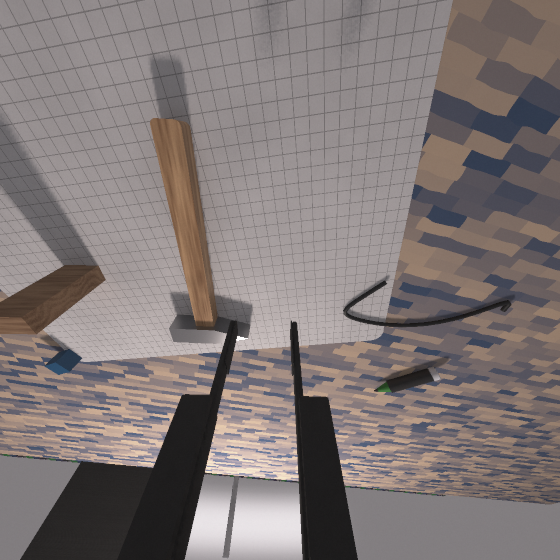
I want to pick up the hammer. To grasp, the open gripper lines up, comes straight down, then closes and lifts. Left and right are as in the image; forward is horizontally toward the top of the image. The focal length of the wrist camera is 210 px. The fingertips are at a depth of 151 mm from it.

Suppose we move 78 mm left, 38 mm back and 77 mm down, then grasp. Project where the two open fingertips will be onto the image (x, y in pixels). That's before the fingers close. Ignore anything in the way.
(184, 299) and (218, 300)

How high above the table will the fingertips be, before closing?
10 mm

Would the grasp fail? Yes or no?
No

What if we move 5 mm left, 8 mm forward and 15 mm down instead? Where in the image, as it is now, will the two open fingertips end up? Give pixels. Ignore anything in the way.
(232, 303) and (283, 304)

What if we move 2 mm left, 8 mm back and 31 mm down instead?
(242, 306) and (286, 307)
